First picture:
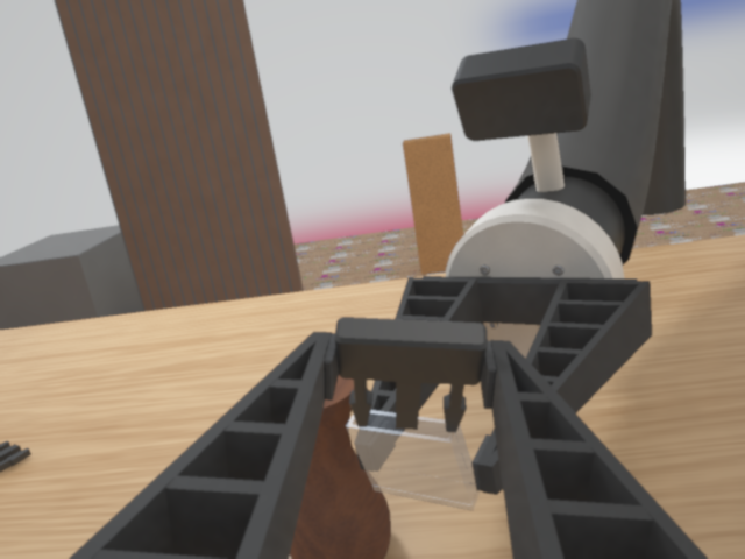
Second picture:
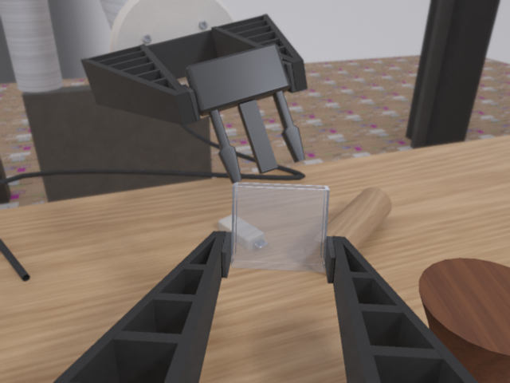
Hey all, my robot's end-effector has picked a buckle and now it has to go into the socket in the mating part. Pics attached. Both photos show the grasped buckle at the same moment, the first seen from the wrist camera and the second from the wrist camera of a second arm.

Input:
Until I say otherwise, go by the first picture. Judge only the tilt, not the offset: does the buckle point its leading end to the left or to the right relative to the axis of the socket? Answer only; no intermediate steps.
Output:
left

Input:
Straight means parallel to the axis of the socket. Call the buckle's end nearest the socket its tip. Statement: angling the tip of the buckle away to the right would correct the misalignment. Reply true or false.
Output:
true

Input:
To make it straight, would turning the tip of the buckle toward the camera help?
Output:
Yes

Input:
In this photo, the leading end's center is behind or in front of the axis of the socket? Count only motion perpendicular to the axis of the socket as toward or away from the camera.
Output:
in front

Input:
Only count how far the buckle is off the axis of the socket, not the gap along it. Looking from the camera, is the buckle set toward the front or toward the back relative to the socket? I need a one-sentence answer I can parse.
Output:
It is set toward the front.

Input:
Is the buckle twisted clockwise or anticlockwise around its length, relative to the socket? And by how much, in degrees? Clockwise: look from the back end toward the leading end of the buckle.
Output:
anticlockwise, 18°

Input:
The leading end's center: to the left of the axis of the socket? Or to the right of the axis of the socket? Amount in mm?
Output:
right, 1.9 mm

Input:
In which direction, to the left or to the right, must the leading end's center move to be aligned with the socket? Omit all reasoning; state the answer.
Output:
left
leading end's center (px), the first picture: (406, 422)
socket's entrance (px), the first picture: (400, 424)
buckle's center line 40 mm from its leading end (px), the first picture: (410, 340)
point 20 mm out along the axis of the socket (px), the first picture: (382, 375)
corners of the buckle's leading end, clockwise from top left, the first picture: (358, 411), (456, 417), (457, 432), (356, 426)
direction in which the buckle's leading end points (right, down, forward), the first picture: [0.02, 0.65, 0.76]
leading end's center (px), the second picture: (269, 171)
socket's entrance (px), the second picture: (280, 186)
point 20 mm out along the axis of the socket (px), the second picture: (282, 130)
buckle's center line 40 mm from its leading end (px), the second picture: (234, 67)
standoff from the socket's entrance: 4.7 mm
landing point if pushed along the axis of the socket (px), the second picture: (268, 184)
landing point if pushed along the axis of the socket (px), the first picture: (411, 433)
